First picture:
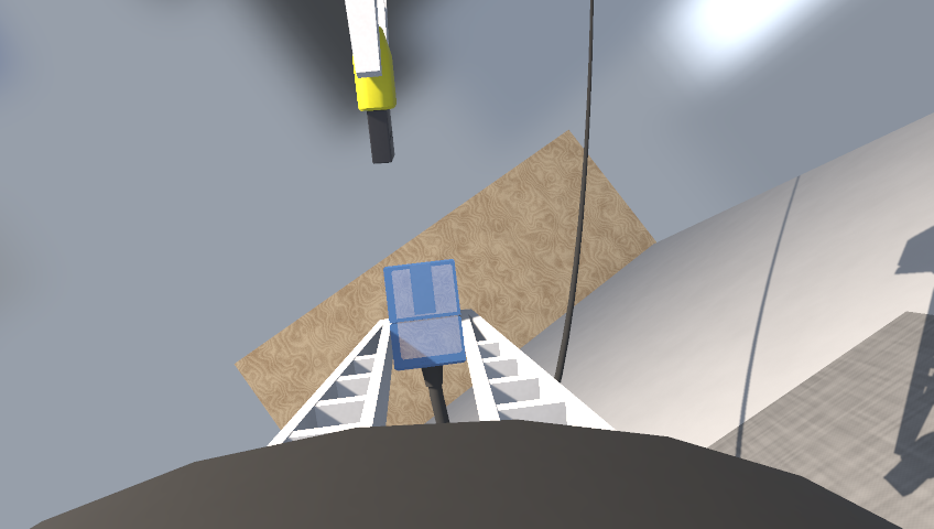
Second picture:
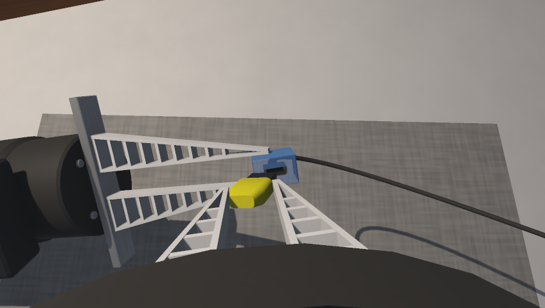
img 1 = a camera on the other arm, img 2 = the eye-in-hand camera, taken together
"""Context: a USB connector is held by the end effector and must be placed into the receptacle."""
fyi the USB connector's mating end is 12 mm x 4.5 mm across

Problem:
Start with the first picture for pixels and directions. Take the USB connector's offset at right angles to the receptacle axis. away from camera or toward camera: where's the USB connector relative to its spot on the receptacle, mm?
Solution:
toward camera, 6.7 mm
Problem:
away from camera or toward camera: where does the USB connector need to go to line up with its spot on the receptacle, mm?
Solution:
away from camera, 6.7 mm
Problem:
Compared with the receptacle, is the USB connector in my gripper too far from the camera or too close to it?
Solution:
It's too close to the camera.
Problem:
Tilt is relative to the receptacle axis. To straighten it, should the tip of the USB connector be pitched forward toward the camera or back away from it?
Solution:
The tip should be pitched forward toward the camera.
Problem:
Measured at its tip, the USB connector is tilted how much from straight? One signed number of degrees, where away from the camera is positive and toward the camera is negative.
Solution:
+21.1°
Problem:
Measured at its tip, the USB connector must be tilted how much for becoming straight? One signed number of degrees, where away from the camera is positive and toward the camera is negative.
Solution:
-21.1°
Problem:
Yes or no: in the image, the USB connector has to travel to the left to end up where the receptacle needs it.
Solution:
No
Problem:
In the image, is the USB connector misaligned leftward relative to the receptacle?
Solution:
Yes
